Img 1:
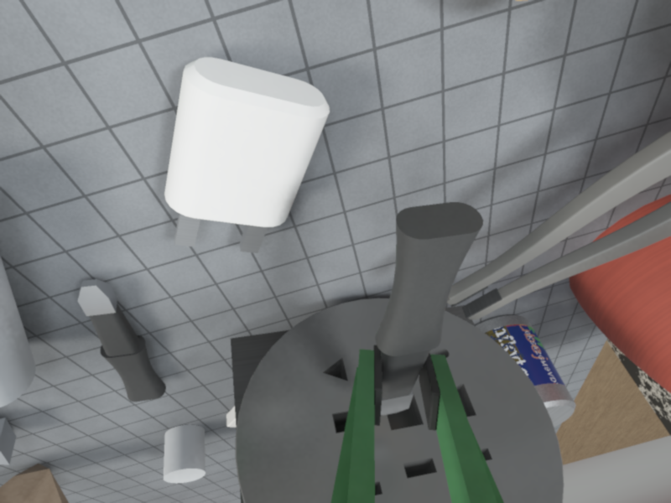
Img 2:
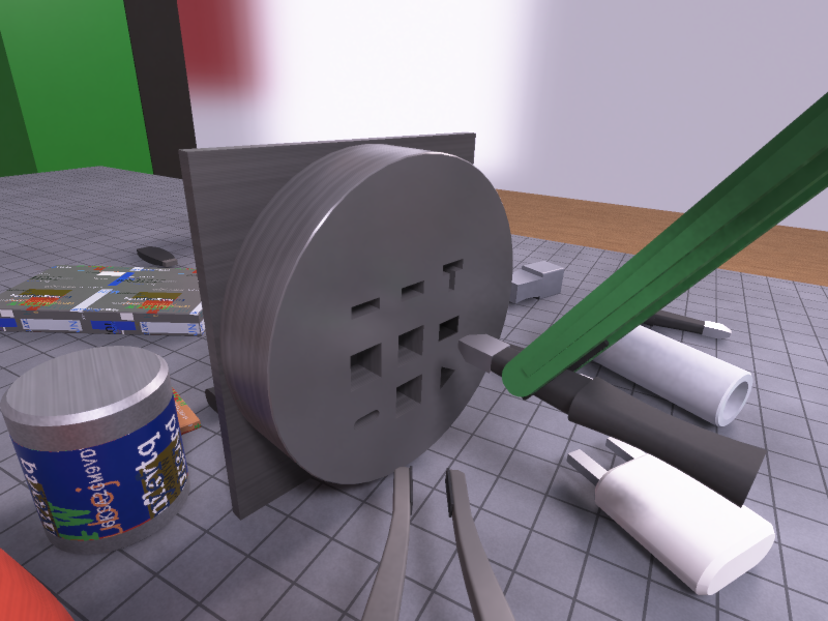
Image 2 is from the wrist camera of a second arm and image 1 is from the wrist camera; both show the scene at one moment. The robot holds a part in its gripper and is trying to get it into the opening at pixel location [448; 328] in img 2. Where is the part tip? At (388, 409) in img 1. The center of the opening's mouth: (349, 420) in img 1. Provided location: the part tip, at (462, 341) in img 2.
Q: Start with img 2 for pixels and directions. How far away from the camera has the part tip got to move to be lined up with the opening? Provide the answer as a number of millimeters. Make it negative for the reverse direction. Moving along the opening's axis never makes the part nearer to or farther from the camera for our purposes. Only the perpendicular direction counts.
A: 12.5
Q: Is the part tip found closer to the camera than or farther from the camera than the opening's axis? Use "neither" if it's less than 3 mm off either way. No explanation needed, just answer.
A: closer
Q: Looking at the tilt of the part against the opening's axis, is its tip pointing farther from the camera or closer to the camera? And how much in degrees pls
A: closer, 2 deg
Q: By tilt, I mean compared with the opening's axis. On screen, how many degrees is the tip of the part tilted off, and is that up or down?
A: 2°, up
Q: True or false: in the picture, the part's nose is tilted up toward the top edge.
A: True
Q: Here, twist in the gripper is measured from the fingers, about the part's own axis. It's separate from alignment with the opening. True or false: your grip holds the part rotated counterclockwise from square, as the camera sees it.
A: True
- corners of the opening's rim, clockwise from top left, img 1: (332, 414), (361, 409), (365, 427), (336, 432)
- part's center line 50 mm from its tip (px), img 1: (411, 325)
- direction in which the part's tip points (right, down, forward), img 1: [-0.04, 0.69, 0.72]
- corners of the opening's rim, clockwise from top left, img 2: (439, 324), (458, 316), (457, 332), (438, 341)
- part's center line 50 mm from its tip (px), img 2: (603, 407)
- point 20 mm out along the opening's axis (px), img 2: (492, 346)
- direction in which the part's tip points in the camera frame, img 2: [-0.73, -0.34, 0.59]
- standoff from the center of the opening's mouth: 15.5 mm
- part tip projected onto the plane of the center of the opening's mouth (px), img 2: (428, 326)
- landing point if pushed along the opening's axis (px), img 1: (382, 427)
